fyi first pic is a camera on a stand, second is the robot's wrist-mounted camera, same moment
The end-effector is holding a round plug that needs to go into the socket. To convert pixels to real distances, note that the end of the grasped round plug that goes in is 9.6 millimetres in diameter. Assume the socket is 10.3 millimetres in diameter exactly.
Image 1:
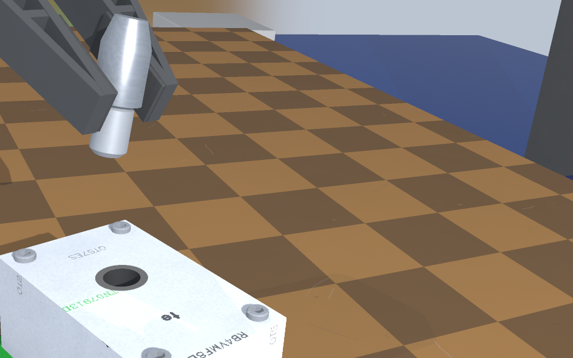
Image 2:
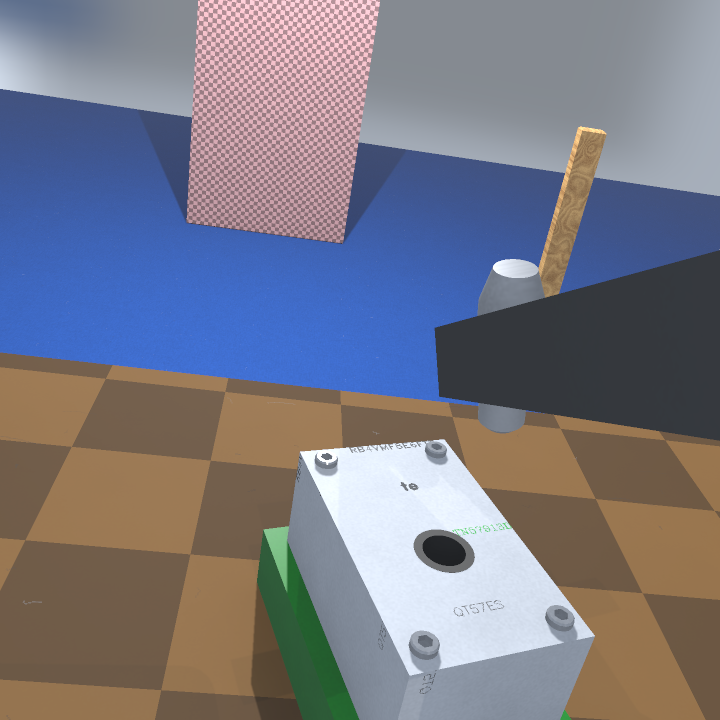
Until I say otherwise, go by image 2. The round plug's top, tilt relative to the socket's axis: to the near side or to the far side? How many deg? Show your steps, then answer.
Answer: If it were straight, the round plug would be seen about 60° from end-on
It's seen about 54° from end-on
Its top leans 60 - 54 = 6° to the near side, so its tip points to the far side
Final answer: 6 deg to the near side
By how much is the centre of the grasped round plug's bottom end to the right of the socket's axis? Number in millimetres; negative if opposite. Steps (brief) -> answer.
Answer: Tip at (500,423), socket at (444,550)
Gap along the axis ≈ 36.5 mm
Pushed straight in, it lands at (462,555)
Its miss has a component of 19.4 px right
Scale that way ≈ 4.41 px/mm
Offset = 19.4 / 4.41 = 4.4 mm
Final answer: 4.4
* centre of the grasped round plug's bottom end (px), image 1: (107,154)
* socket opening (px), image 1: (121,277)
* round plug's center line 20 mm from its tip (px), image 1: (120,78)
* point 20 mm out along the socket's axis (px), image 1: (123,212)
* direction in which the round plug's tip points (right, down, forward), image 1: [-0.23, 0.95, 0.23]
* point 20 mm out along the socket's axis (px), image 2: (462,481)
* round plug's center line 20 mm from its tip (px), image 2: (508,340)
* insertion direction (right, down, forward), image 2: [-0.15, 0.87, 0.46]
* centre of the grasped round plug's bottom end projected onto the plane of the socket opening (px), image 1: (105,277)
